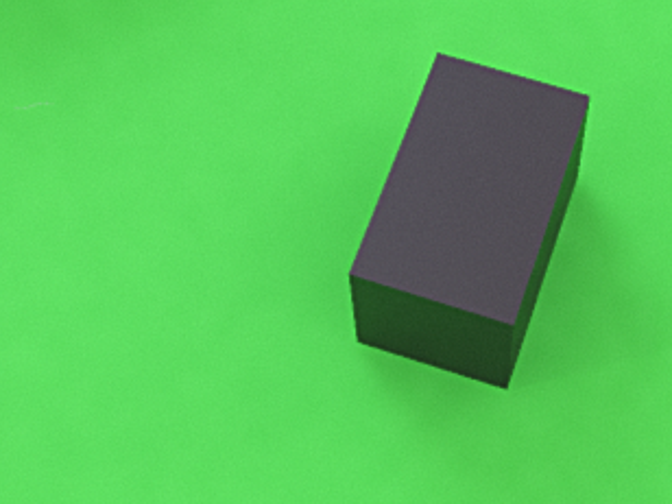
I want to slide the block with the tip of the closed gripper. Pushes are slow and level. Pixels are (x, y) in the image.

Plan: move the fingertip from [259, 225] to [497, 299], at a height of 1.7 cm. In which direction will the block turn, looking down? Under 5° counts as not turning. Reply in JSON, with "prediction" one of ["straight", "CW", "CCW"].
{"prediction": "CCW"}

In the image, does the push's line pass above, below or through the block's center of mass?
Below it

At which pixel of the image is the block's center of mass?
[472, 220]

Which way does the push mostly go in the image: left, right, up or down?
right
